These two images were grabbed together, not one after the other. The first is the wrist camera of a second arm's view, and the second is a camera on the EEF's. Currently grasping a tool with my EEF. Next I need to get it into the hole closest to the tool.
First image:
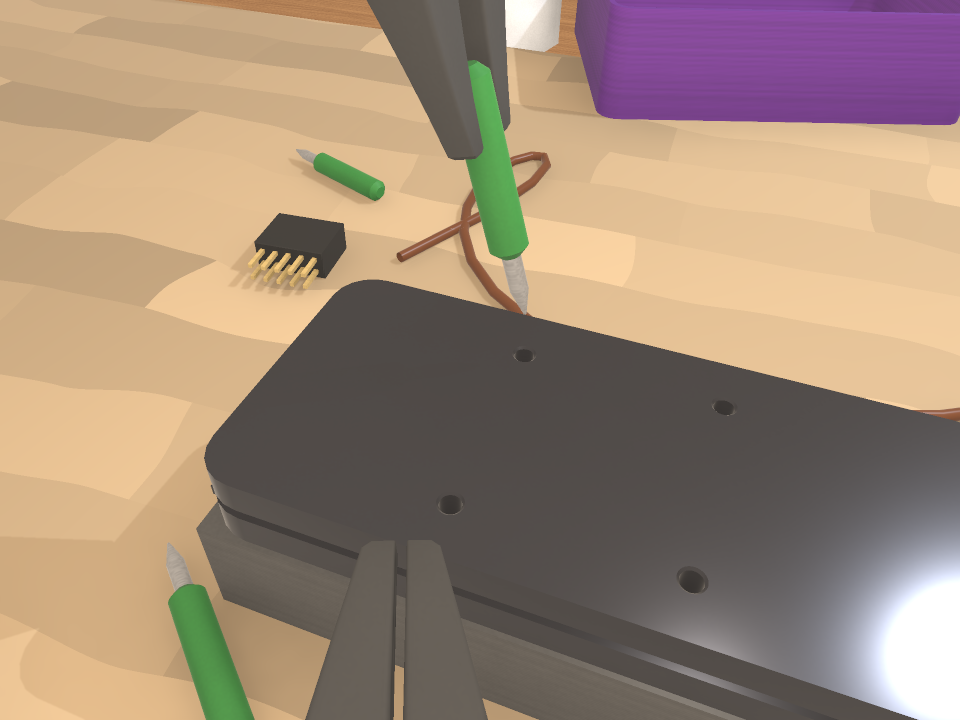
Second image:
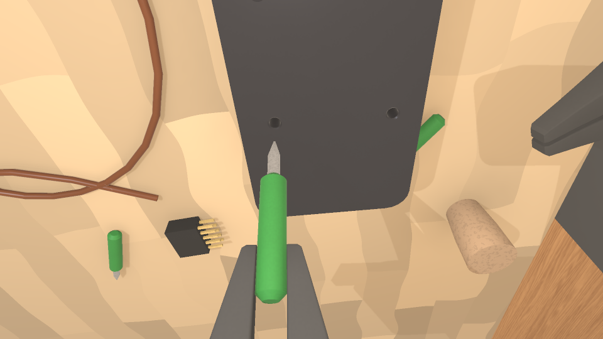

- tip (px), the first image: (525, 313)
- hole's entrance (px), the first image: (524, 354)
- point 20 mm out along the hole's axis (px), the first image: (530, 285)
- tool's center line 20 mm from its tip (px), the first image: (506, 234)
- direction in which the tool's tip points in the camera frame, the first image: [0.23, 0.80, 0.55]
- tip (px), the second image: (274, 141)
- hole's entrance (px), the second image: (274, 123)
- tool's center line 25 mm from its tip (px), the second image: (273, 201)
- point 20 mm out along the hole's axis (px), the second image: (273, 153)
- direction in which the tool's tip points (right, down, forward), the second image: [-0.04, -0.81, 0.58]
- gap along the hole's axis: 11.9 mm
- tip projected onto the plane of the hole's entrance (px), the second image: (275, 124)
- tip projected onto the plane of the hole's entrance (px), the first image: (522, 353)

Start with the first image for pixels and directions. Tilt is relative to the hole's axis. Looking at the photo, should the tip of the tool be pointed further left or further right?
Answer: It should be pointed further left.

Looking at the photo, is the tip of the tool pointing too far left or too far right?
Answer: It's pointing too far right.

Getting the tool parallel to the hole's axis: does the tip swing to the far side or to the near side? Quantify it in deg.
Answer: 6 degrees to the far side

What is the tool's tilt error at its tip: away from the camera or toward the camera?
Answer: The tip is off by 6° toward the camera.
